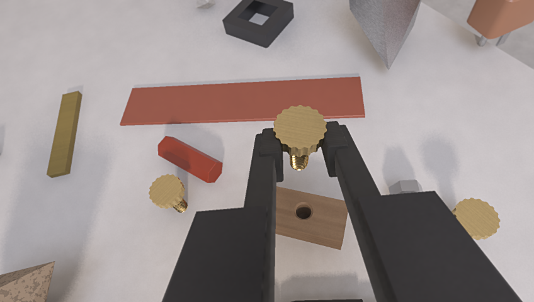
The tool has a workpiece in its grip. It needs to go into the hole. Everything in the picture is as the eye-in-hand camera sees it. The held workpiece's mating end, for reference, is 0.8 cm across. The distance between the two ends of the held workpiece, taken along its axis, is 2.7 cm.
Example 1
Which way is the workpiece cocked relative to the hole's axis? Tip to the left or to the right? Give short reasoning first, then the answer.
Tip at (298, 162)
20 mm back along its center line: (299, 136)
If it were straight, that would be at (296, 137)
The difference has a component of 3.1 px to the right
At about 2.67 px/mm, that's 3.1 / 2.67 = 1.2 mm
Its rear end leans asin(1.2 / 20) = 3° that way, so its tip points to the left
Answer: left
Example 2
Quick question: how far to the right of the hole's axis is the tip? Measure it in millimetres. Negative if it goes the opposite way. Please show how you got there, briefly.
Tip at (298, 162), hole at (303, 210)
Gap along the axis ≈ 45.0 mm
Pushed straight in, it lands at (302, 202)
Its miss has a component of 0.3 px to the left
Scale that way ≈ 1.85 px/mm
Offset = 0.3 / 1.85 = 0.2 mm
Answer: -0.2
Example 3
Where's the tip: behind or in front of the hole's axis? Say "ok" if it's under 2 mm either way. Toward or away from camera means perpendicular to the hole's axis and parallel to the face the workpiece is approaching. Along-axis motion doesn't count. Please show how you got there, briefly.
Tip at (298, 162), hole at (303, 210)
Gap along the axis ≈ 45.0 mm
Pushed straight in, it lands at (302, 202)
Its miss has a component of 8.5 px away from the viewer
Scale that way ≈ 1.74 px/mm
Offset = 8.5 / 1.74 = 4.9 mm
Answer: behind
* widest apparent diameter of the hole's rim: 16 px
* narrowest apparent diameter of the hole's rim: 15 px
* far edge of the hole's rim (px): (302, 203)
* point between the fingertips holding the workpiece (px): (300, 138)
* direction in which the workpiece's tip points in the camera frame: [0.07, 0.52, 0.85]
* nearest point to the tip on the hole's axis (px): (300, 172)
